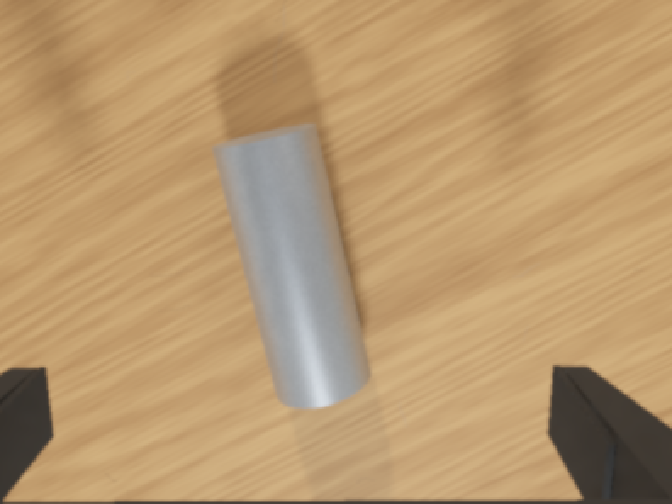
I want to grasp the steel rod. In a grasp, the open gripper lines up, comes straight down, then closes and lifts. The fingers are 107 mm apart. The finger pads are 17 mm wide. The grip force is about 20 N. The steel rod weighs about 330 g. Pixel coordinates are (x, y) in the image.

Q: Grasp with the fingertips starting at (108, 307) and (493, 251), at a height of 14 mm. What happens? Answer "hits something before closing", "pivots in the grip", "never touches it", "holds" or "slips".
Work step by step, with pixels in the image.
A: Way in: clear.
The fingers overlap it by 14 mm from their tips.
Width at the pads: 27 mm
Once gripped, the pads press on it about 5° from head-on.
Weight: about 330 g
Center of mass: (295, 264), 5 mm horizontally from the middle of where it's gripped
The pads can hold that.
Answer: holds
